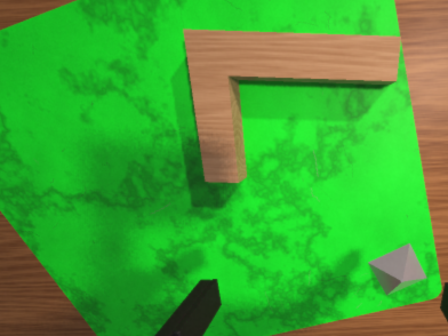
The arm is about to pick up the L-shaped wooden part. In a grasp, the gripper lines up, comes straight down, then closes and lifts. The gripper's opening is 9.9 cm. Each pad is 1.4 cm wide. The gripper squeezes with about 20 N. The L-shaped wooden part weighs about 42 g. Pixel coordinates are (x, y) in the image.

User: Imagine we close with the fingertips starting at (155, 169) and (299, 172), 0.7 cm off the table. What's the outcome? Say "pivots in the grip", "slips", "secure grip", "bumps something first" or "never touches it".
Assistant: secure grip
